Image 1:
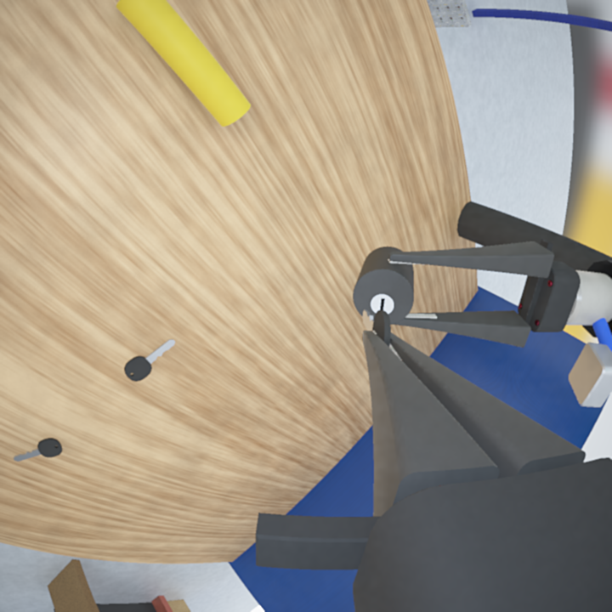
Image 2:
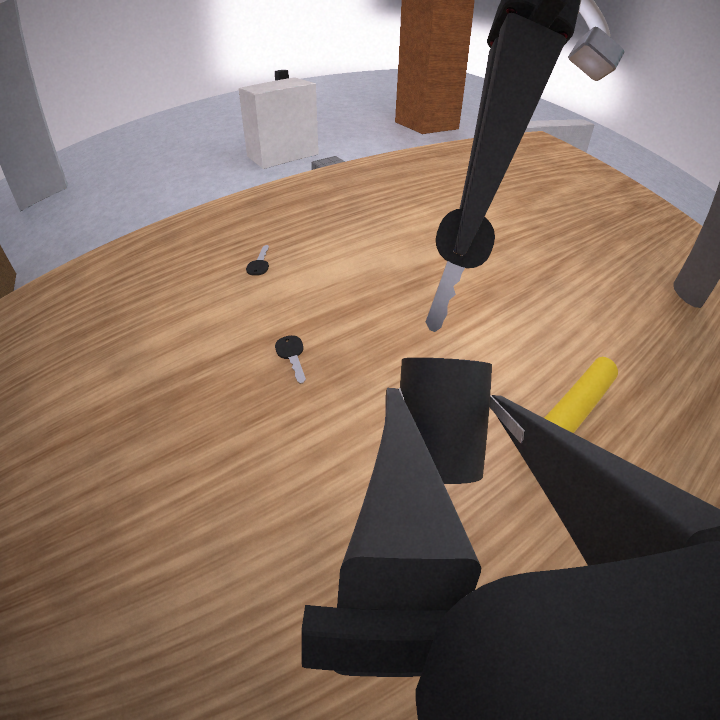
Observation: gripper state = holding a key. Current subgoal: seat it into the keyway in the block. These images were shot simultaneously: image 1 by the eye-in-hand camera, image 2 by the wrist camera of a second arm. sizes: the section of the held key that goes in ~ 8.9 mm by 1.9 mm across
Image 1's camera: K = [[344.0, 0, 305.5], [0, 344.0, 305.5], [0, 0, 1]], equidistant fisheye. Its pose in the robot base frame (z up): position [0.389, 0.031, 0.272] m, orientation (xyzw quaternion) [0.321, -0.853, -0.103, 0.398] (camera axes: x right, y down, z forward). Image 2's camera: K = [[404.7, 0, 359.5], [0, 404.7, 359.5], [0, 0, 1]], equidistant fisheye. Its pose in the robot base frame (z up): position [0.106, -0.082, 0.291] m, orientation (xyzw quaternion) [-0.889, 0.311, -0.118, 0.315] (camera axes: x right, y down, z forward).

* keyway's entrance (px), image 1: [382, 304]
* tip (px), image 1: [364, 314]
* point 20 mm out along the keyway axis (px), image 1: [379, 319]
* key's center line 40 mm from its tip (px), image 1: [377, 334]
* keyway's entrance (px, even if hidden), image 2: [436, 361]
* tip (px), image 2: [431, 330]
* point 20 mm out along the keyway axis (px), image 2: [439, 315]
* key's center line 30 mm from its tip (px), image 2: [454, 270]
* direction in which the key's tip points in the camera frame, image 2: [-0.33, 0.92, 0.21]
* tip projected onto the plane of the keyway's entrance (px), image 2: [430, 362]
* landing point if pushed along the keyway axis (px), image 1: [367, 303]

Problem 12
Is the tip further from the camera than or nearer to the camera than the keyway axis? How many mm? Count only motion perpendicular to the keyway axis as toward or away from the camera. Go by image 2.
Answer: further, 9.4 mm

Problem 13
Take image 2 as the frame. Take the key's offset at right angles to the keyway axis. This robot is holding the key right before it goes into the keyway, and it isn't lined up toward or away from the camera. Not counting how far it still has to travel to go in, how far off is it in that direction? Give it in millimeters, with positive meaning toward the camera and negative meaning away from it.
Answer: -9.4 mm

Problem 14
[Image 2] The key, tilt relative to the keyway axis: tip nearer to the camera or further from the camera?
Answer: further

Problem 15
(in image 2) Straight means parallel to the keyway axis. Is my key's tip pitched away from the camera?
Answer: Yes.

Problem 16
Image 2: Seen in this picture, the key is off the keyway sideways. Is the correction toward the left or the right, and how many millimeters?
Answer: Toward the right, 2.9 mm

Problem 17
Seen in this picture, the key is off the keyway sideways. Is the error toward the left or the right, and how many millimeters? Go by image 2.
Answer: Toward the left, 2.9 mm

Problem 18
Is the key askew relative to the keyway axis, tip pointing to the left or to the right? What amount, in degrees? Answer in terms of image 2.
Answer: left, 17.6 degrees

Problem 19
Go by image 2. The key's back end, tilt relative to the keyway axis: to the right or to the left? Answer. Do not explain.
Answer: right

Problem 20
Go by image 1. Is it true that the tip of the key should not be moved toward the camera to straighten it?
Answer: No

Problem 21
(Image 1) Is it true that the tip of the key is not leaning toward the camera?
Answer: Yes

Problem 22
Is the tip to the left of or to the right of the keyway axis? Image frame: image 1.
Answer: left

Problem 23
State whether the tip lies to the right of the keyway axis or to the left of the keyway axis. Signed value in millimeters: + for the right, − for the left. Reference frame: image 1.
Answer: -9.7
